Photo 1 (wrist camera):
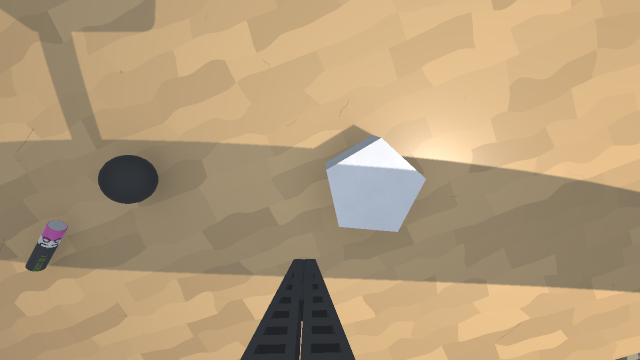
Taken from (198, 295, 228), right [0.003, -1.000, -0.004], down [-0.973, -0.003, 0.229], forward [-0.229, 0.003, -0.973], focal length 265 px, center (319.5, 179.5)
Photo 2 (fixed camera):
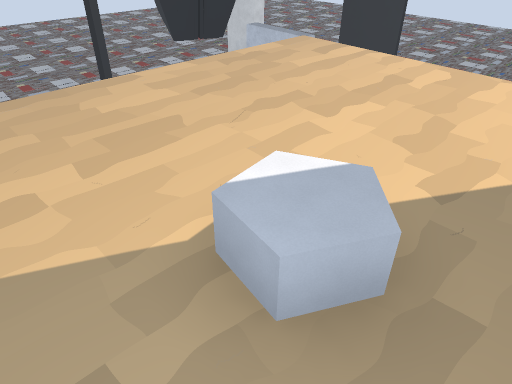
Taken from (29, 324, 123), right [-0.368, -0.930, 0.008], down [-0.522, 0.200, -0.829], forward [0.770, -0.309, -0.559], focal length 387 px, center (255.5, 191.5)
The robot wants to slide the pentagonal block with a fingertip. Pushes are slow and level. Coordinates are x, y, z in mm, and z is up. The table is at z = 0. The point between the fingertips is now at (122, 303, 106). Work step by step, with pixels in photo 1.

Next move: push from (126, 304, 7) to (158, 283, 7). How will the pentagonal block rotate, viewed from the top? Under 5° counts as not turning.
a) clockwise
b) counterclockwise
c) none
Center of mass: (370, 184)
Path: (311, 201) to (335, 165)
Looking along the push, its line passes 32 mm left of the center of mass.
Pushing on the left turns it clockwise.
Answer: a
